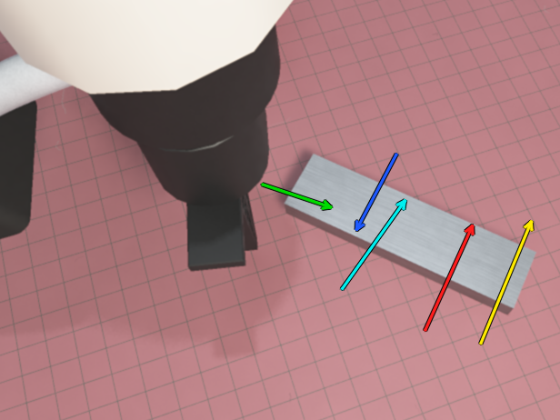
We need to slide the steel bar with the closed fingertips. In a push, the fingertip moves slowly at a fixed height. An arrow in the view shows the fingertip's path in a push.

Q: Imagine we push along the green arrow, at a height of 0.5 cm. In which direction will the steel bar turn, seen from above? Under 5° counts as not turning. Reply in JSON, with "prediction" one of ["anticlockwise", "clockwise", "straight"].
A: {"prediction": "straight"}
